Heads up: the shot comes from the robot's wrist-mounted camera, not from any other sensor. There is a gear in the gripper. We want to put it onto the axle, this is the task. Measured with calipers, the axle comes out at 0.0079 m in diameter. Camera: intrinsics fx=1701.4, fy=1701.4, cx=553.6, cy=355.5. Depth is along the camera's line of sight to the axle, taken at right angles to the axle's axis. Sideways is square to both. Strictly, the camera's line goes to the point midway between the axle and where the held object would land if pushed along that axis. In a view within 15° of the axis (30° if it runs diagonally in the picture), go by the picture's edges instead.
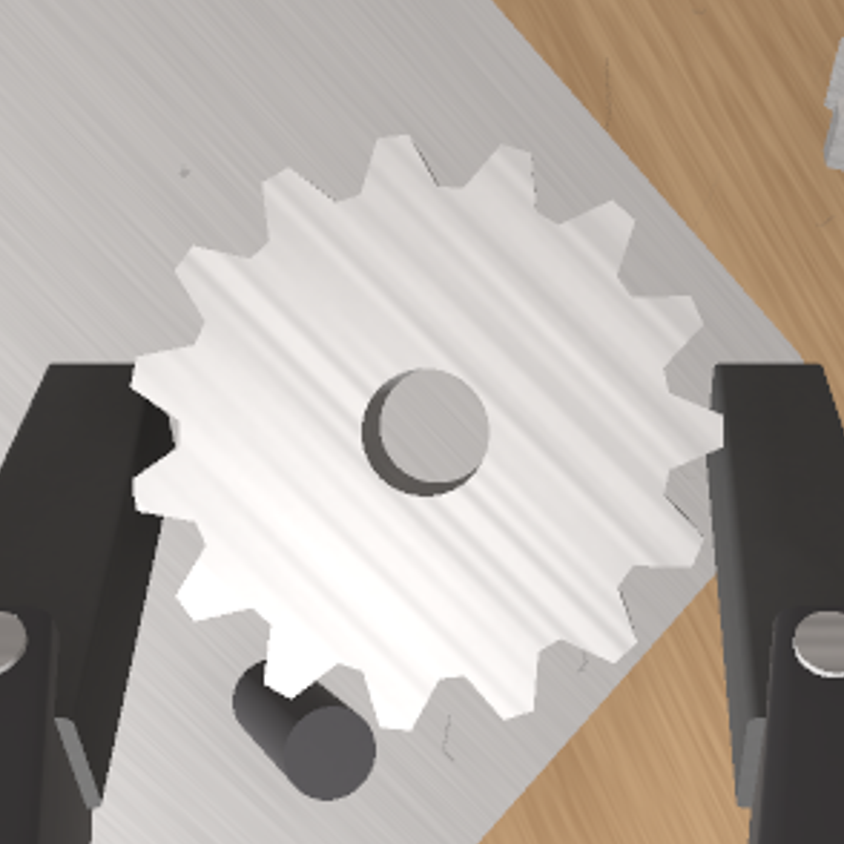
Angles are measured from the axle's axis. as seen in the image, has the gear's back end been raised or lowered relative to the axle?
it's been lowered.
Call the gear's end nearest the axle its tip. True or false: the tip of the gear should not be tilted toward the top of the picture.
True
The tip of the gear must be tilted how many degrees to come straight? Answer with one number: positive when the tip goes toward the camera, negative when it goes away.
+18°
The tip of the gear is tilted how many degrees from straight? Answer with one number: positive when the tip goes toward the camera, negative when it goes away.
-18°
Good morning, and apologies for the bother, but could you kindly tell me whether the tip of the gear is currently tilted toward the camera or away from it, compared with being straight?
Away
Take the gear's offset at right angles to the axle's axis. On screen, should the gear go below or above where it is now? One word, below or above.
below
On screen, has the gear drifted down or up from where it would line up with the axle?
Up
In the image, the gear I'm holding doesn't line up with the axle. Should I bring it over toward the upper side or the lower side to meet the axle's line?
lower
